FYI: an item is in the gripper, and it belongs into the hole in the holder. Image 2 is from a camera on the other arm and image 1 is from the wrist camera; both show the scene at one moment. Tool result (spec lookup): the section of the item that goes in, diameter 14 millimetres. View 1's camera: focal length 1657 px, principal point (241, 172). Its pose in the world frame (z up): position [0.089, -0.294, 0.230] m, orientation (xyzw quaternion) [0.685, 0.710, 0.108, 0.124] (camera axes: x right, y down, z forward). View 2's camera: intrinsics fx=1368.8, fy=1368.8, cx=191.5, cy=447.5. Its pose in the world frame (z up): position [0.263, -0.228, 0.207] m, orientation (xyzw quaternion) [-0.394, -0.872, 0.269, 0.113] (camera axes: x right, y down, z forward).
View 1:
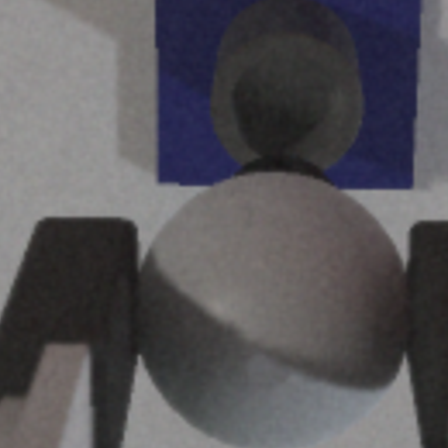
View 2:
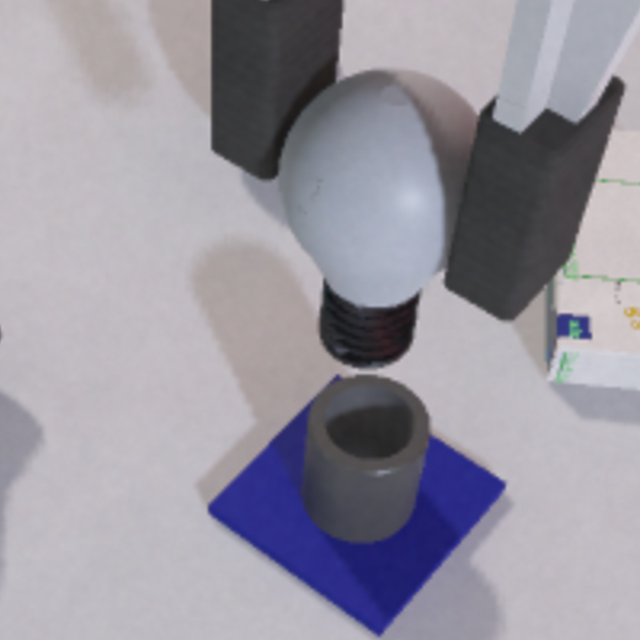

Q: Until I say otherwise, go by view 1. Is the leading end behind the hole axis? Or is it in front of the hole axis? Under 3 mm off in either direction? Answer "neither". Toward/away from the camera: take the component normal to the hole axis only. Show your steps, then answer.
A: View 1: leading end at (279, 208), hole at (286, 107)
View 2: leading end at (365, 334), hole at (369, 421)
Let g be the gap along the axis, d the offset away from view 1's camera, and s the offset to the right in view 1
s ≈ -0.7 mm
In view 1 it looks 11.6 mm out along the axis: 0.29 g + 0.96 d + 0.01 s = 11.6
In view 2 it looks 12.4 mm out along the axis: 0.58 g - 0.72 d - 0.39 s = 12.4
Solving: g = 26.1 mm, d = 4.2 mm
=> behind
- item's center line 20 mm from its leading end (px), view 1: (275, 272)
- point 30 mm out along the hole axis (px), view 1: (286, 184)
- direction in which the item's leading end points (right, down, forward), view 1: [0.05, -0.31, 0.95]
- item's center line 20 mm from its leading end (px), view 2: (378, 237)
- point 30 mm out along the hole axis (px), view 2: (389, 302)
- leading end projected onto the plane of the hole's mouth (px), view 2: (350, 436)
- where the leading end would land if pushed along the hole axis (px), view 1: (281, 139)

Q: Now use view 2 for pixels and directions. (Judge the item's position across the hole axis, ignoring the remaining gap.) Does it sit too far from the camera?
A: No.

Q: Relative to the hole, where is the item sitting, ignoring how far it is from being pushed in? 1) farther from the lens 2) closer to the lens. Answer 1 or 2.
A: 2
